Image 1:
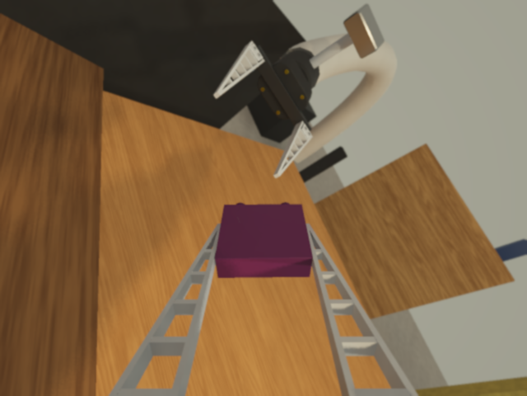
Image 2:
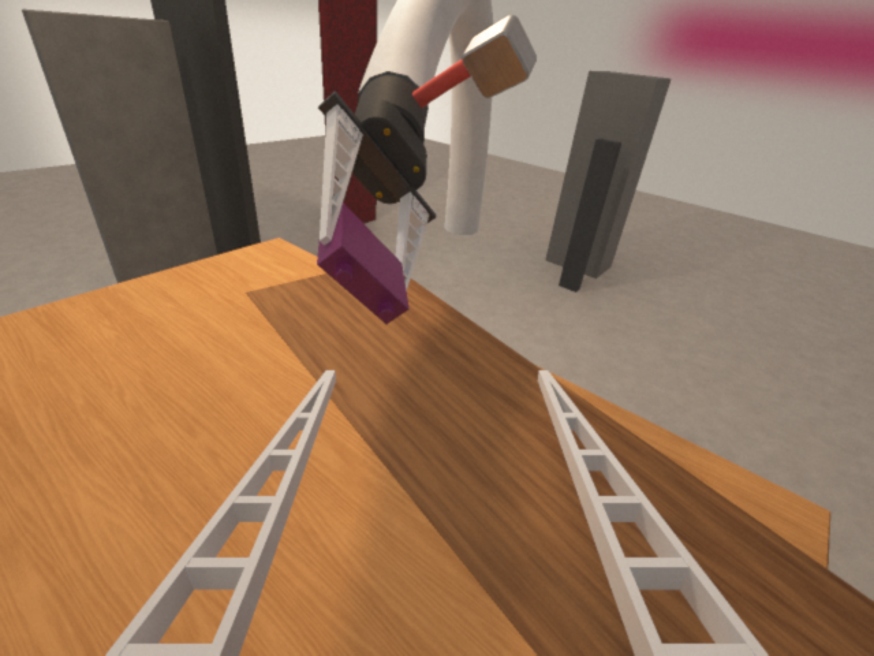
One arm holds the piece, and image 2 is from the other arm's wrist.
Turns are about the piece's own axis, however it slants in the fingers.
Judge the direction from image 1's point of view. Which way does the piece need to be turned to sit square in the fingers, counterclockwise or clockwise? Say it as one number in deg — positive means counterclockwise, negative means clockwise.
0

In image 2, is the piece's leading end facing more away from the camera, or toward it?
Toward
